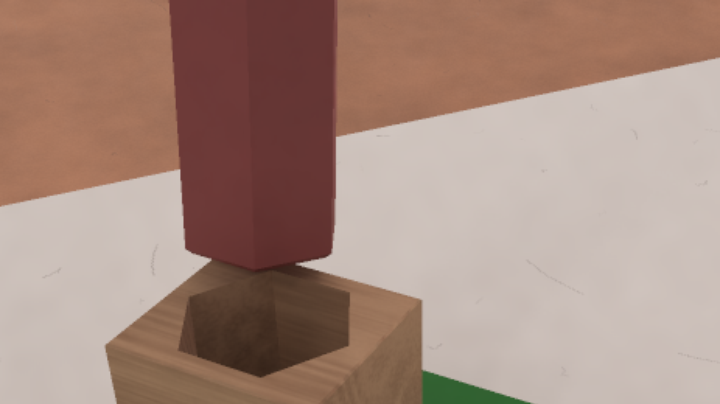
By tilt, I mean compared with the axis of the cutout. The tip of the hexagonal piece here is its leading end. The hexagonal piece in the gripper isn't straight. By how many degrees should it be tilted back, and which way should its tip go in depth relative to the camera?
5°, tip away from the camera
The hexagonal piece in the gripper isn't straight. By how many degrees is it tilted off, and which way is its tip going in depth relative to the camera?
5°, tip toward the camera
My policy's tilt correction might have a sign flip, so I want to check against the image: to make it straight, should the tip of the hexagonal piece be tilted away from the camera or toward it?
The tip should be tilted away from the camera.
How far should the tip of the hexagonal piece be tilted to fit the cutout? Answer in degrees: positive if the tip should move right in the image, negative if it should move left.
+4°
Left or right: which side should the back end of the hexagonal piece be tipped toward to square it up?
Left
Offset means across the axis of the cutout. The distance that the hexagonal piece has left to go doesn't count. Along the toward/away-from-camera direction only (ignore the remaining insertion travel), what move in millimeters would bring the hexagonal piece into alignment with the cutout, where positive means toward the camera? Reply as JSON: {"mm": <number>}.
{"mm": 21}
